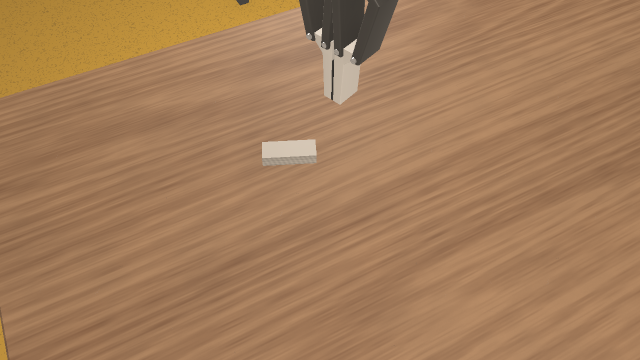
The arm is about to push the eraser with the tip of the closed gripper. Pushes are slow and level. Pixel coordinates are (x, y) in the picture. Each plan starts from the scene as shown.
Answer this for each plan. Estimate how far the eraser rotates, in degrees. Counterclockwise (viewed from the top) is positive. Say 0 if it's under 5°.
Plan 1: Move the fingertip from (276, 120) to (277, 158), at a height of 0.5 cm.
45
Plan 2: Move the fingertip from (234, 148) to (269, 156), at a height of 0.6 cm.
7
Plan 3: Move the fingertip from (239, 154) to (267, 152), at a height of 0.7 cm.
0
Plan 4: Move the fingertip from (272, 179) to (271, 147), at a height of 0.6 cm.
-49
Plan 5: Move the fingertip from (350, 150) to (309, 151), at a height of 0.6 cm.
0
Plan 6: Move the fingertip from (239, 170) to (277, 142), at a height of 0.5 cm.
-36
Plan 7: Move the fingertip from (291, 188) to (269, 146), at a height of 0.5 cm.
-50
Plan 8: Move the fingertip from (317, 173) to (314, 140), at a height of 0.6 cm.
48
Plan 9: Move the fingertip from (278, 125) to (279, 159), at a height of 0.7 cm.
45
